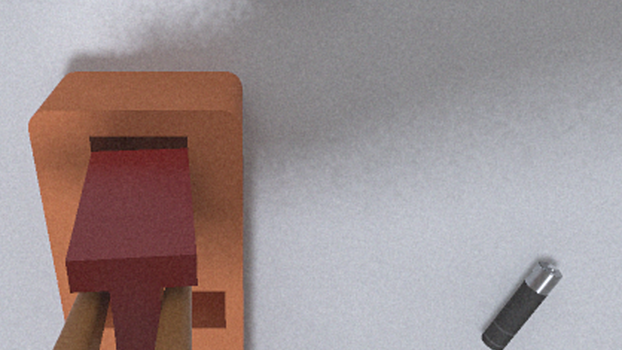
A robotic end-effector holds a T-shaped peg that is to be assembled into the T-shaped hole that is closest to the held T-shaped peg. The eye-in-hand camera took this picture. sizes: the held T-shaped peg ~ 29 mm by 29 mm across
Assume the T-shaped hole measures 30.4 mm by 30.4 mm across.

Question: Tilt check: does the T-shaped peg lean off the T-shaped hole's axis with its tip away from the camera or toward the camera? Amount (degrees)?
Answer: away, 3°

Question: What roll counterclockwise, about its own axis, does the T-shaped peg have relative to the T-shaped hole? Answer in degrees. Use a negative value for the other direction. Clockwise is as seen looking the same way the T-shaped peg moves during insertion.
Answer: -1

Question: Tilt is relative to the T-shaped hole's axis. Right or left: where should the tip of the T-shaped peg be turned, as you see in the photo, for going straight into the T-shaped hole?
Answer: right

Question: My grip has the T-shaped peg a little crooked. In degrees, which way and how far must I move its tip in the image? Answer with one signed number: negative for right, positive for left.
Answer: -6°
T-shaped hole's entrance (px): [142, 179]
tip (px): [143, 191]
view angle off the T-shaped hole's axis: 29°
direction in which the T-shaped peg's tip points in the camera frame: [-0.11, -0.48, 0.87]
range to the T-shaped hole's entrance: 19.8 cm
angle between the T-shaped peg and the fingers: 11°
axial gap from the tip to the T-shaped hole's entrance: 4.6 mm
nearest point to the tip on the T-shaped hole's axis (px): [140, 186]
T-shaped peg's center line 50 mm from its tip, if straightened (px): [113, 291]
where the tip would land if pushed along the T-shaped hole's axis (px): [145, 184]
